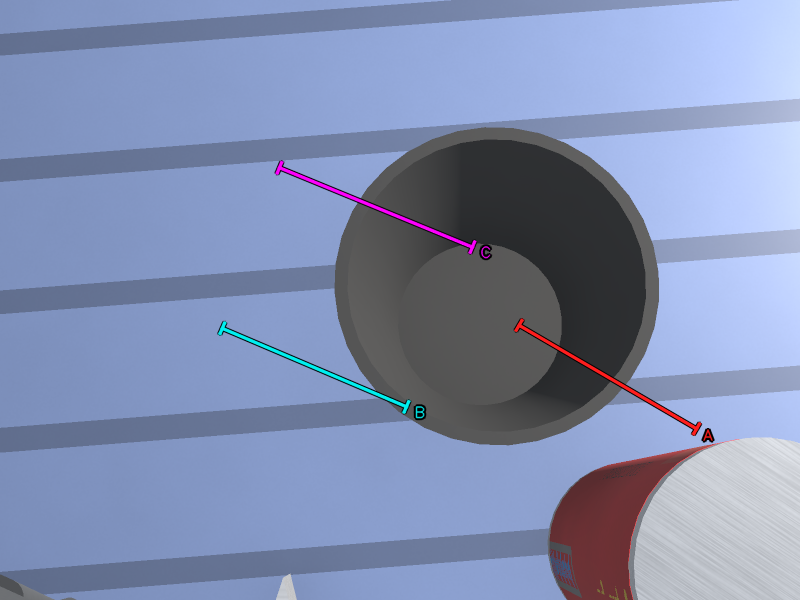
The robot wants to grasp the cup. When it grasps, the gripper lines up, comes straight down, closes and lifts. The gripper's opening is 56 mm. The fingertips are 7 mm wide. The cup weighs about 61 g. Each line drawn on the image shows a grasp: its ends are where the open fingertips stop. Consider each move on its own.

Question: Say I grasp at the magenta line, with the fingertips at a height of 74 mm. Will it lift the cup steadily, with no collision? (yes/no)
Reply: no

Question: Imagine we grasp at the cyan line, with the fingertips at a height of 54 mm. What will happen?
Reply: A finger hits the cup on the way in.

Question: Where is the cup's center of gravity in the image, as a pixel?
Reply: (486, 307)
